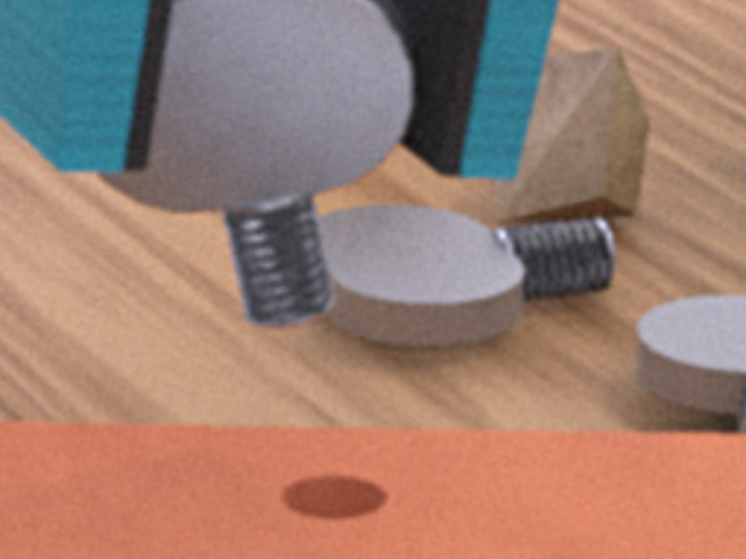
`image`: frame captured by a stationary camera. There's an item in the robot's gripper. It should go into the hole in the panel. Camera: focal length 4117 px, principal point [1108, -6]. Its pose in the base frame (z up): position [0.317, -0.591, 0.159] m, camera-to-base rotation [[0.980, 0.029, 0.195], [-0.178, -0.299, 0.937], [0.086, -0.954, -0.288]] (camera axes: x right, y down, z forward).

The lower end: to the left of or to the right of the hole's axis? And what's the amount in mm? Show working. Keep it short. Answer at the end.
Lower end at [290, 308], hole at [334, 497]
Gap along the axis ≈ 14.2 mm
Pushed straight in, it lands at [285, 462]
Its miss has a component of 49.4 px left
Scale that way ≈ 11.92 px/mm
Offset = 49.4 / 11.92 = 4.1 mm
Final answer: left, 4.1 mm
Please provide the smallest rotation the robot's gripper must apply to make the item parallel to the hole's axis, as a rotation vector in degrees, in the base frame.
[-5, 12, 0]
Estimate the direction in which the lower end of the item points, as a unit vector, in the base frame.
[0.21, 0.08, -0.97]
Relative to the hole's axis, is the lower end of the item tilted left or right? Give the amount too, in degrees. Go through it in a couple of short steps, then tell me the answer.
Lower end at [290, 308]
20 mm back along its center line: [245, 97]
If it were straight, that would be at [297, 86]
The difference has a component of 51.3 px left
At about 12.22 px/mm, that's 51.3 / 12.22 = 4.2 mm
Its top leans asin(4.2 / 20) = 12° that way, so its lower end points right
Final answer: right, 12°
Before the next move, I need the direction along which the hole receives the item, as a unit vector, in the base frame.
[0.00, 0.00, -1.00]
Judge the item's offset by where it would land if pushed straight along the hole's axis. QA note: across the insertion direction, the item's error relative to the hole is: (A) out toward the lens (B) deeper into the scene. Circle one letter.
B
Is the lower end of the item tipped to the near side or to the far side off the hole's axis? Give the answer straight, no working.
far side
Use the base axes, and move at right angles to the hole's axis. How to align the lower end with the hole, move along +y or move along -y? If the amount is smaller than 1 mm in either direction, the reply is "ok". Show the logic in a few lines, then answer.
Move right ≈ 4.1 mm, along [1.00, -0.01, 0.00]
Move to the far side ≈ -7.1 mm, along [0.01, 1.00, 0.00]
y: 4.1 × -0.01 + -7.1 × 1.0 = -7.1 mm
Final answer: -y
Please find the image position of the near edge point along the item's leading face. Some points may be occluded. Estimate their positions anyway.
[290, 329]
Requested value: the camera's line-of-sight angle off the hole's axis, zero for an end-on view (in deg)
66°
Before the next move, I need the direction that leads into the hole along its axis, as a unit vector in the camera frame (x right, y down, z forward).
[-0.09, 0.95, 0.29]
